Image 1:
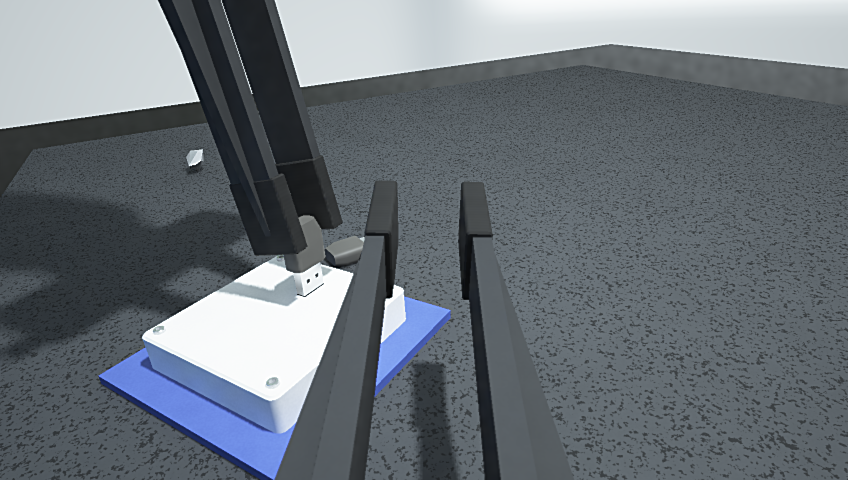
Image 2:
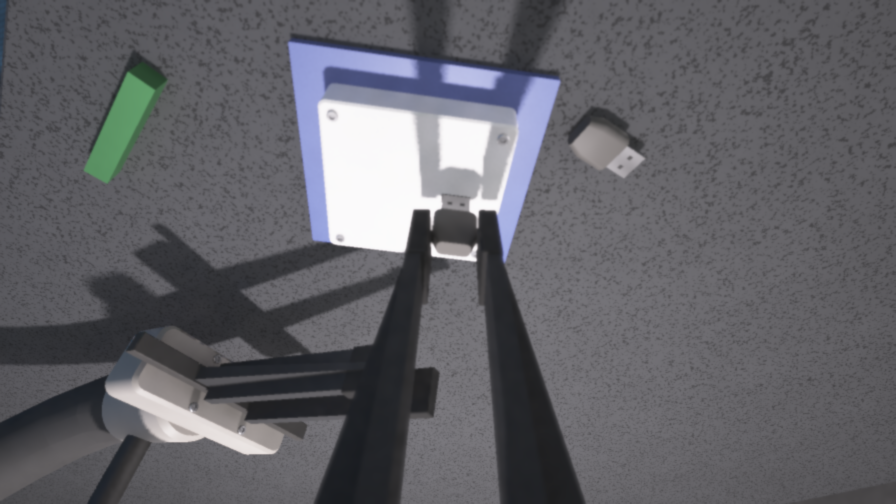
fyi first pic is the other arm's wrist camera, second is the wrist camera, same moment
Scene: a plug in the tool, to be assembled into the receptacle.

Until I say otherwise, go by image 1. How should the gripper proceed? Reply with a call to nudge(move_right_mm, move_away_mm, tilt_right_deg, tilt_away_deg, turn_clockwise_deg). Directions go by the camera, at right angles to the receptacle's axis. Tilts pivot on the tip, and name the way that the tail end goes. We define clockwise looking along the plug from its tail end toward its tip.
nudge(0.1, -0.2, 0, 0, 0)

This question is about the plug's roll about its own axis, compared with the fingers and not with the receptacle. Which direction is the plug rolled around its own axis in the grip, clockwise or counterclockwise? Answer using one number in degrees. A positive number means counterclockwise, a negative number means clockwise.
-7
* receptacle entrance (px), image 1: (310, 289)
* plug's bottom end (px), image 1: (310, 288)
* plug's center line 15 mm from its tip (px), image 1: (305, 257)
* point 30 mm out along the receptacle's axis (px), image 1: (299, 225)
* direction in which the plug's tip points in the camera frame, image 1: [0.06, 0.90, 0.43]
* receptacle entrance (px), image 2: (455, 200)
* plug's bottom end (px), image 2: (455, 200)
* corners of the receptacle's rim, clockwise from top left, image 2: (441, 193), (471, 197), (469, 206), (440, 202)
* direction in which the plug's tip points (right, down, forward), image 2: [0.04, -0.69, 0.72]
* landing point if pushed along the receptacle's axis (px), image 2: (455, 199)
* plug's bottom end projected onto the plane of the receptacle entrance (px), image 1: (310, 288)
